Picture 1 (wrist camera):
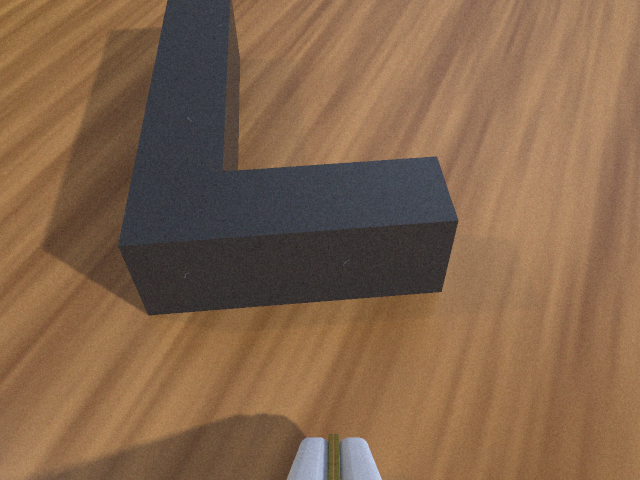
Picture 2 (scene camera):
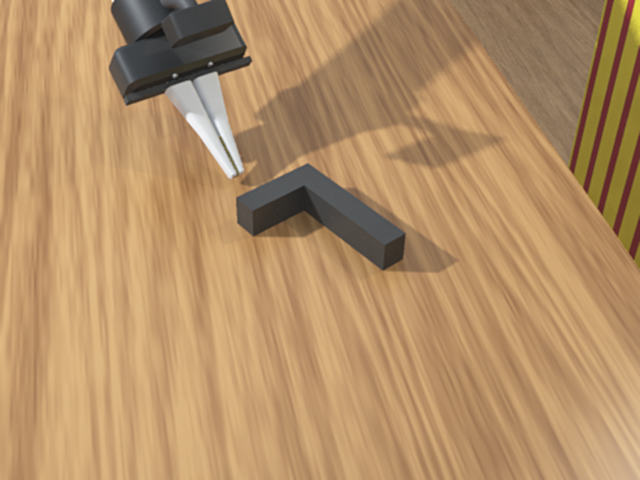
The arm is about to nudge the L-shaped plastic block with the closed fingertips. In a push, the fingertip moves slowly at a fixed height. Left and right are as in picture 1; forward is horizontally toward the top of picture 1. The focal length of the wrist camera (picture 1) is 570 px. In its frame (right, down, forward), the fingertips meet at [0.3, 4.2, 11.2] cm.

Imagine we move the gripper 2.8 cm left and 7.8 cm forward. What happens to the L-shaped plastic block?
It slides along with almost no turn.

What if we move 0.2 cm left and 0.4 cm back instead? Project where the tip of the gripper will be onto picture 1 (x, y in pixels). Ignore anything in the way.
[325, 477]
